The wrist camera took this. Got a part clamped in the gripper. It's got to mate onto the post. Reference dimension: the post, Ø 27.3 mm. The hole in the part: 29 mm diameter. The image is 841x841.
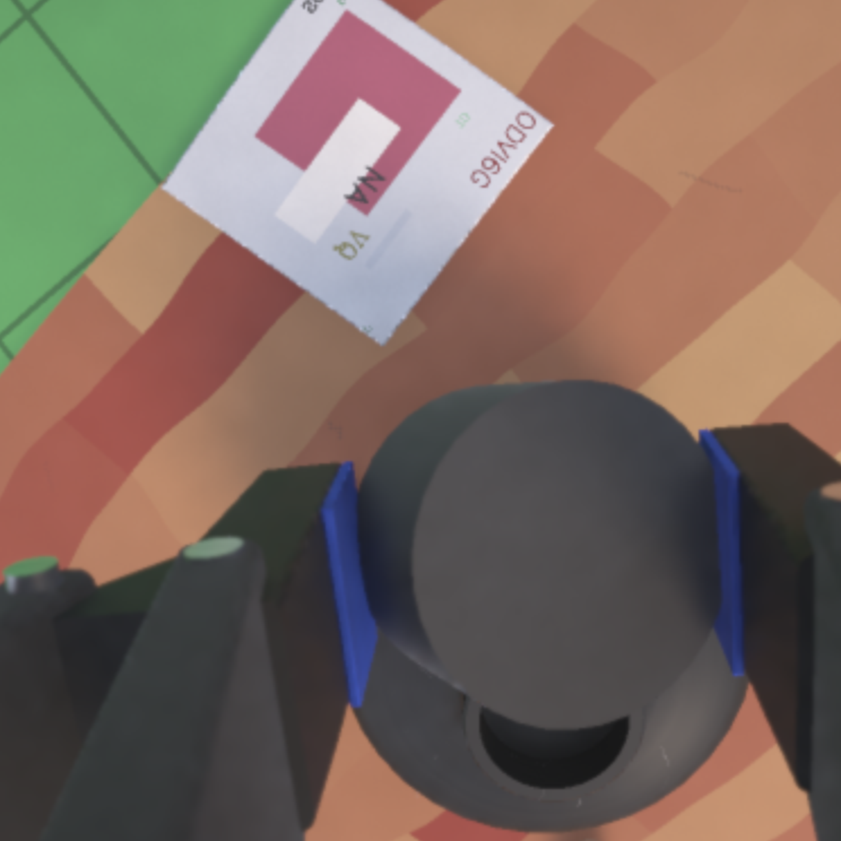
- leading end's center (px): [495, 534]
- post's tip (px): [554, 723]
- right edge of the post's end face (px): [642, 718]
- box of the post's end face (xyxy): [466, 642, 642, 800]
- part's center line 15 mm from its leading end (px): [551, 549]
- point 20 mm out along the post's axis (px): [560, 791]
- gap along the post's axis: 36.6 mm
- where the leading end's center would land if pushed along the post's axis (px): [495, 451]
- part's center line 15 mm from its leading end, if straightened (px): [494, 583]
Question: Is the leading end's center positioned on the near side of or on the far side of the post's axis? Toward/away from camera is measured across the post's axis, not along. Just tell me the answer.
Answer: near side
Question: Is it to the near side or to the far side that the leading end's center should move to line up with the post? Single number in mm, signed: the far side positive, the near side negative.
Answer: +41.6
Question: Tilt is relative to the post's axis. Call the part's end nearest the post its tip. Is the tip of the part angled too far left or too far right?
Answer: Too far left
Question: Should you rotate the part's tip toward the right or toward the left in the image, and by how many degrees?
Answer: Toward the right, 22°
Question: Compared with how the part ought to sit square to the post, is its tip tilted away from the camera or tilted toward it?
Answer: Away from the camera
